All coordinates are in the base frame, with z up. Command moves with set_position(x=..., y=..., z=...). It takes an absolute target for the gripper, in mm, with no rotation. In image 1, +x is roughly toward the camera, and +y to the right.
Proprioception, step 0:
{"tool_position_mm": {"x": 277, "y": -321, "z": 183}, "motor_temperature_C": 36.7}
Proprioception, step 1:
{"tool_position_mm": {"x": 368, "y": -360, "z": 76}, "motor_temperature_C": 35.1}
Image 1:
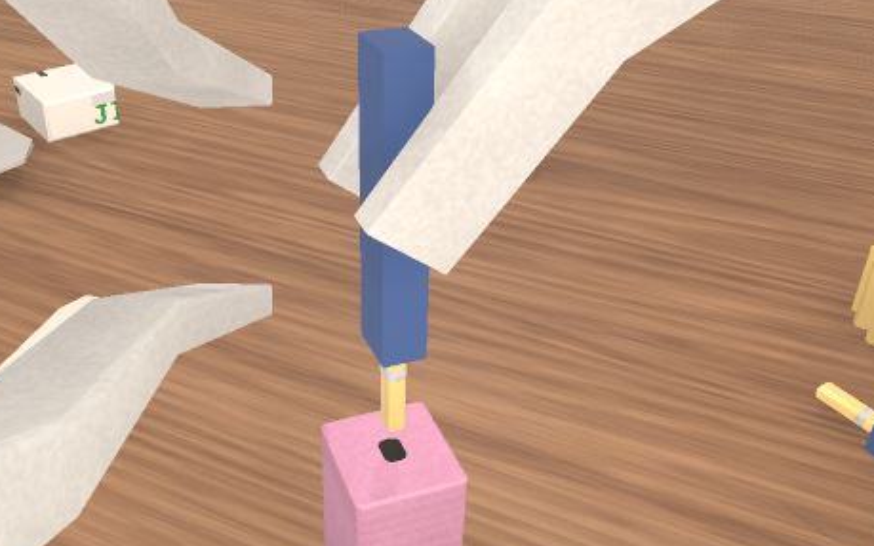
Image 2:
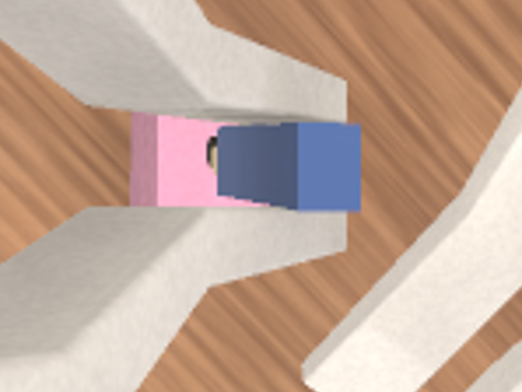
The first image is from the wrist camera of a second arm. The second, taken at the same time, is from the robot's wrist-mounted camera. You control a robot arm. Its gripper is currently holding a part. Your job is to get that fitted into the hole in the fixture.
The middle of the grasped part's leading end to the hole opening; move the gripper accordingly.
set_position(x=369, y=-360, z=72)
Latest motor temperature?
35.1 C
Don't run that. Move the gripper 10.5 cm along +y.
set_position(x=368, y=-255, z=76)
